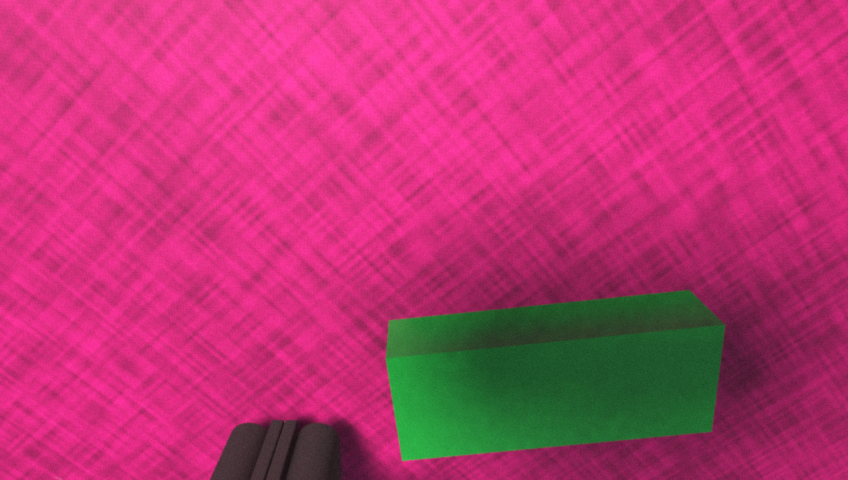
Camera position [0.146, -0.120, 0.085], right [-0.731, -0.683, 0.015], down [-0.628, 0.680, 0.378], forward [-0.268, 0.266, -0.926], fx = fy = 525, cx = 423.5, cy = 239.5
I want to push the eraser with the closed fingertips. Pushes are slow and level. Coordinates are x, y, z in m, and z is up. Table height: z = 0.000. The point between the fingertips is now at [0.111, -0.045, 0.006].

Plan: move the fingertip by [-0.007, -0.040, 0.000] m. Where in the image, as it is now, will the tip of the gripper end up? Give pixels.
[459, 353]

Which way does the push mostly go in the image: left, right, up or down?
right

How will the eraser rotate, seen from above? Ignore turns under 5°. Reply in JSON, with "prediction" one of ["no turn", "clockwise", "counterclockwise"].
{"prediction": "clockwise"}

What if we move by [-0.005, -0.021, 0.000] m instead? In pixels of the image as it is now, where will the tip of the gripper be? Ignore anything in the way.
[381, 410]
